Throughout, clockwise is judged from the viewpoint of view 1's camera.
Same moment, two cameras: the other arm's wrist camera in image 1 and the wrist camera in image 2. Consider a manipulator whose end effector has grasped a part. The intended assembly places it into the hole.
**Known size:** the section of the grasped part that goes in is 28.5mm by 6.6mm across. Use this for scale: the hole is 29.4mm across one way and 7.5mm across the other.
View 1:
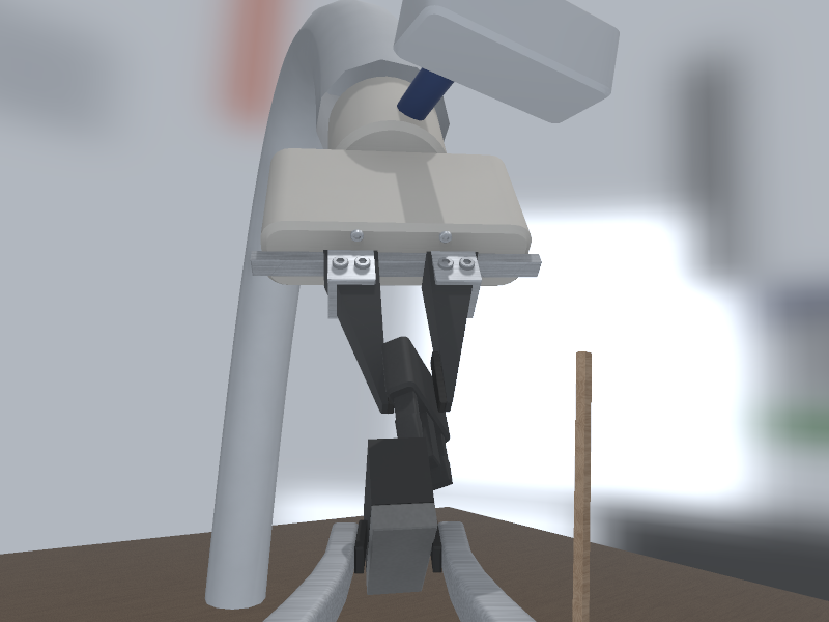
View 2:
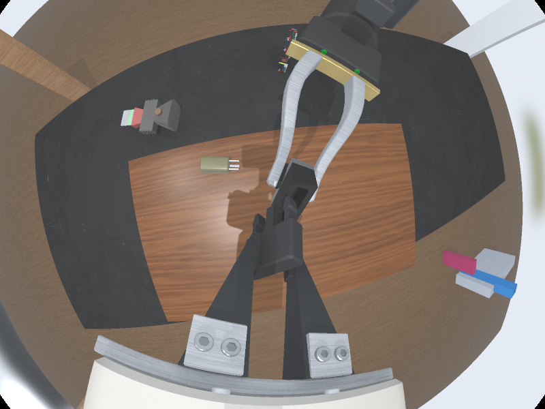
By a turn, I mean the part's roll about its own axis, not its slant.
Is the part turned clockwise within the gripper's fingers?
No
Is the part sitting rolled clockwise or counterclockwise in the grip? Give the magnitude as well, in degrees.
28.2 degrees counterclockwise
